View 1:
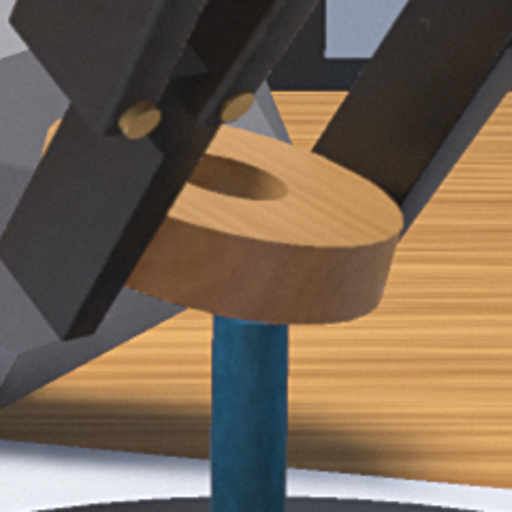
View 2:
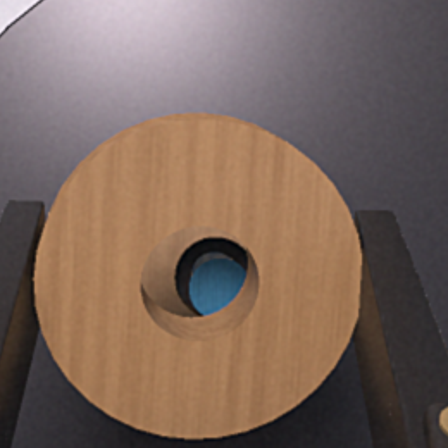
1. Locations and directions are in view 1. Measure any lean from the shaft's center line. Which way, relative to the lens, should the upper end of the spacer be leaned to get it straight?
Away from the lens
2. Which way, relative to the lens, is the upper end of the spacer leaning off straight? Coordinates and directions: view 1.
Toward the lens
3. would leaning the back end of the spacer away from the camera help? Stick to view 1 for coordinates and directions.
yes
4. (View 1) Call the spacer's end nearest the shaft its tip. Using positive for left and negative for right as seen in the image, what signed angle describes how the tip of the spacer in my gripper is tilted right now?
13°
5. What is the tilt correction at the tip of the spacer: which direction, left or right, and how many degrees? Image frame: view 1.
Right, 13°
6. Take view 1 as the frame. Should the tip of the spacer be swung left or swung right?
It should be swung right.
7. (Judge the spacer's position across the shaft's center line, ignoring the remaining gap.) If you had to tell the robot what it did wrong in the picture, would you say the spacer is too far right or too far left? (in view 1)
I'd say it's too far left.
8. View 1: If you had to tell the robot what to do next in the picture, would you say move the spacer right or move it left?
I'd say move it right.
